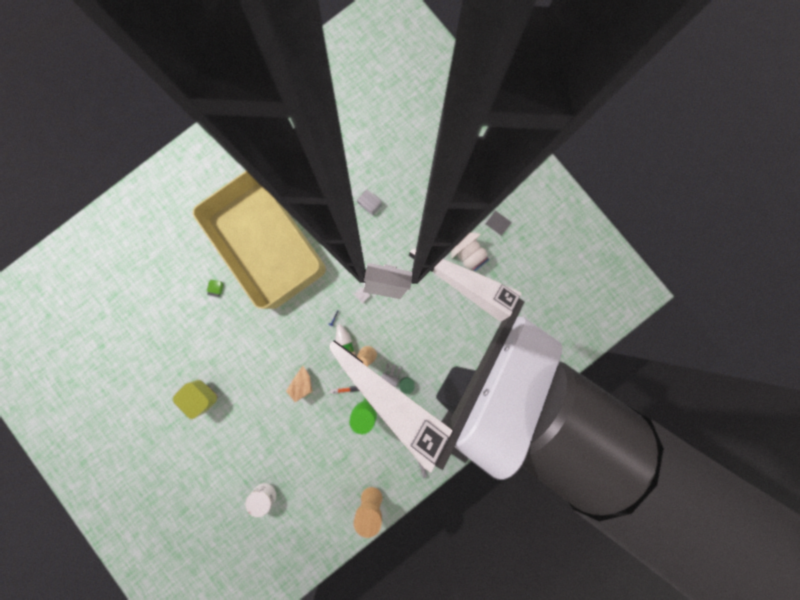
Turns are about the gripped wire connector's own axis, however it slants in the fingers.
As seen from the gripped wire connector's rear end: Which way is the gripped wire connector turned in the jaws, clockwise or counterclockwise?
Clockwise
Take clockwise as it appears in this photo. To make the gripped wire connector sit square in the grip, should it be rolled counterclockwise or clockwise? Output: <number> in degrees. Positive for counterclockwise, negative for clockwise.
+7
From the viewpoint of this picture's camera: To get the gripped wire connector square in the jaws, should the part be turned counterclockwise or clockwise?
Counterclockwise
